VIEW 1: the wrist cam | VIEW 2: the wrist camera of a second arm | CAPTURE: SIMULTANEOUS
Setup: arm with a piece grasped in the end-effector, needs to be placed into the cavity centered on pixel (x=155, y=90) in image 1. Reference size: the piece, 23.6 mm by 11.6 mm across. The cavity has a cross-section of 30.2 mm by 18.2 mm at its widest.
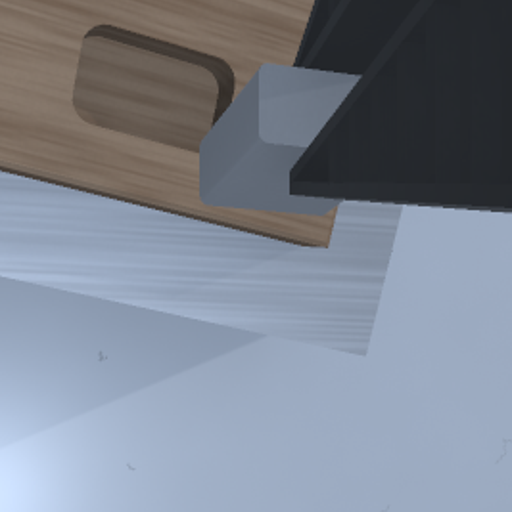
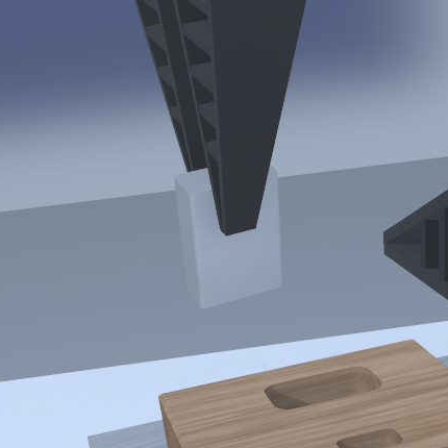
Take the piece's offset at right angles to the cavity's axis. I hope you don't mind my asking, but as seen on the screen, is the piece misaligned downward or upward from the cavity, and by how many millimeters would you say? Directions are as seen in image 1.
Downward, 16.8 mm
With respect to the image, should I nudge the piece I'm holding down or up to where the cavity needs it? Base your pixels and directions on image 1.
up
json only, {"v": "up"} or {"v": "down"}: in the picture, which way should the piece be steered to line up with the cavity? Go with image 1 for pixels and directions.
{"v": "up"}
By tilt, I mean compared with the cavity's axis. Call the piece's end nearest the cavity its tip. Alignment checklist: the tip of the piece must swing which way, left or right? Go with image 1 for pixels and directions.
right
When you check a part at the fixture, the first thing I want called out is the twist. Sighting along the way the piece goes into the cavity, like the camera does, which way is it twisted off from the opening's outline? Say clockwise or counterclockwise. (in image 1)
counterclockwise
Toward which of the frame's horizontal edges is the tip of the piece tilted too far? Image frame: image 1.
Toward the bottom edge
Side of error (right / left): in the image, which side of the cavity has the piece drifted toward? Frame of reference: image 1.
Right
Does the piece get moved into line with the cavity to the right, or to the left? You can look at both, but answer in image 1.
left
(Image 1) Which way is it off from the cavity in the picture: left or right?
Right
